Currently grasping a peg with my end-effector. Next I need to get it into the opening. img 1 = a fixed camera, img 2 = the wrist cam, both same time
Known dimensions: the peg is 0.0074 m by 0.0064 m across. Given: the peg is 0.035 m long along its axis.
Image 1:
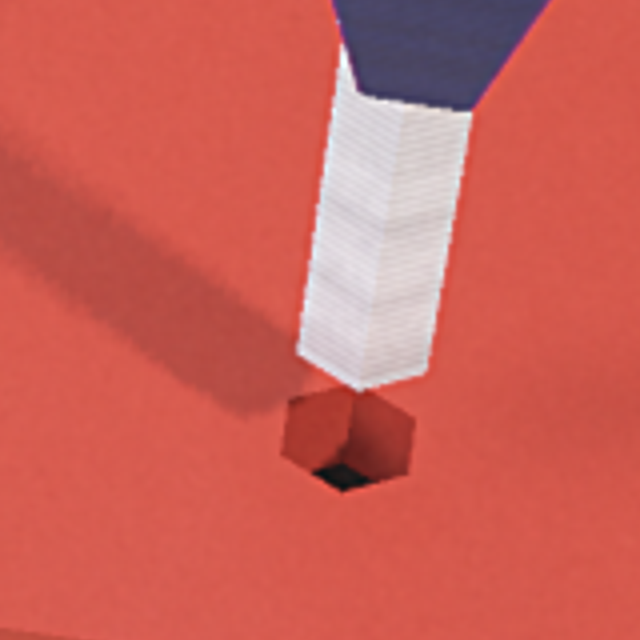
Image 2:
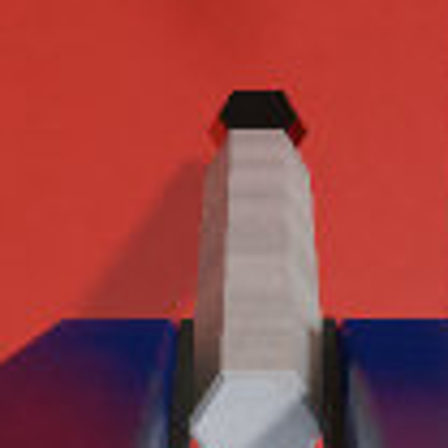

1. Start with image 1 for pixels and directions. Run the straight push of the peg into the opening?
Yes. It's lined up and straight, so guide it straight in.
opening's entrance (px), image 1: (348, 436)
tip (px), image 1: (364, 340)
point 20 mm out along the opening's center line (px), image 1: (392, 170)
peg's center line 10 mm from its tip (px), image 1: (386, 205)
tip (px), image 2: (257, 170)
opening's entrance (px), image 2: (257, 131)
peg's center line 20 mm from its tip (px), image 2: (257, 297)
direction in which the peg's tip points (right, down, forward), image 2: [-0.02, -0.29, 0.96]
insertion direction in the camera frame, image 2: [-0.02, -0.29, 0.96]
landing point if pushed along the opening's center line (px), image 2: (257, 131)
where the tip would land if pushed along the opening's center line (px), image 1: (349, 436)
